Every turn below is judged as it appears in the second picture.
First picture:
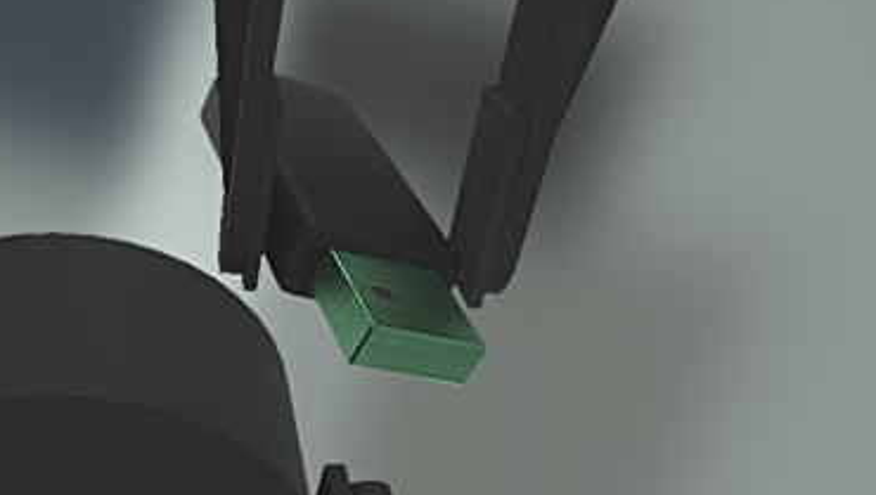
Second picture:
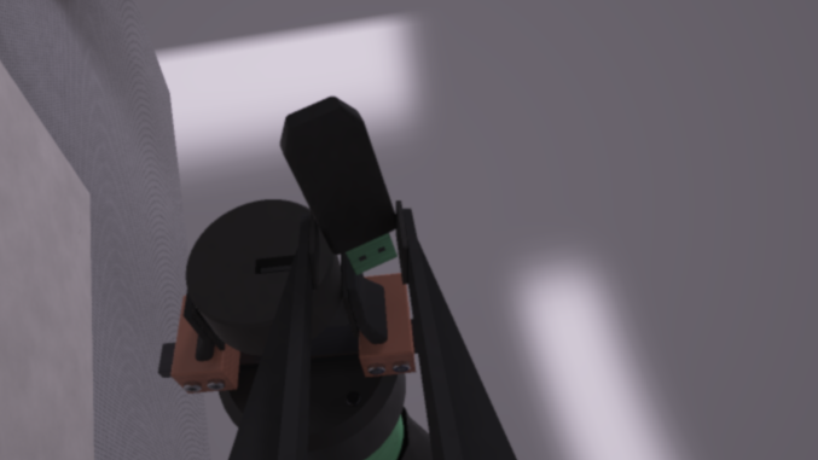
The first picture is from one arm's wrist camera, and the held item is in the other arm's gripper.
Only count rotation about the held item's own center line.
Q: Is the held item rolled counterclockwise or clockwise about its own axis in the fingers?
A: Counterclockwise
